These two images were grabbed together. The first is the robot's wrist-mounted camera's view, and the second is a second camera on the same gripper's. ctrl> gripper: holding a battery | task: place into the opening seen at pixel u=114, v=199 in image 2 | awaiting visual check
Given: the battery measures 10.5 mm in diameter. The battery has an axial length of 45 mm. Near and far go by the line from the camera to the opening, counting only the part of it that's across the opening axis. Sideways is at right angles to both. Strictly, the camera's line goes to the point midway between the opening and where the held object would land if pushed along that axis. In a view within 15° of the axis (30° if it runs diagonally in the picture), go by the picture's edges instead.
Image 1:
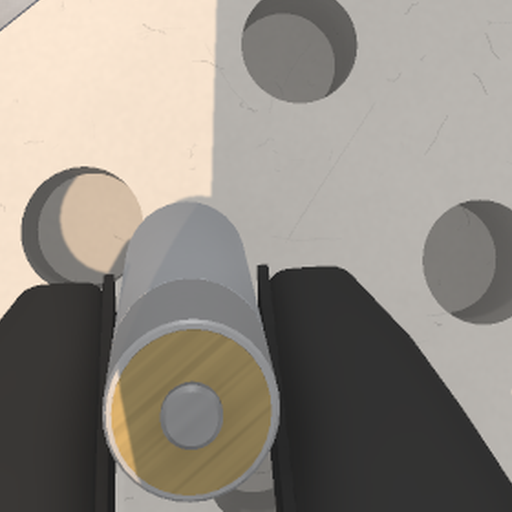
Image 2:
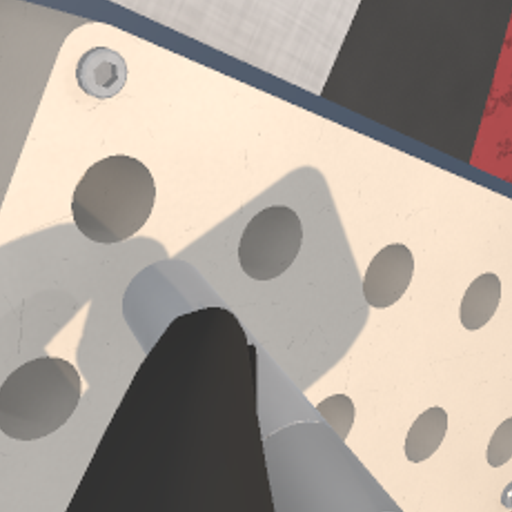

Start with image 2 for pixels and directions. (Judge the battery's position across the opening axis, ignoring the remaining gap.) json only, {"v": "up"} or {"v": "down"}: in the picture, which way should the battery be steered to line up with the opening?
{"v": "up"}

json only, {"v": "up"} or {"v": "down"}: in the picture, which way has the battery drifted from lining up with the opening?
{"v": "down"}

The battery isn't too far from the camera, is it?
Yes, it is.

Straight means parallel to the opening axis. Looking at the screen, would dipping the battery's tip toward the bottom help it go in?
Yes

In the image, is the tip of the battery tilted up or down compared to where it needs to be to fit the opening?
up

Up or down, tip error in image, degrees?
Up 9.0°

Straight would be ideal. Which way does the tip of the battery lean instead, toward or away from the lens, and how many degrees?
Away from the lens, 3.9°

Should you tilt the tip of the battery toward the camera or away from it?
toward
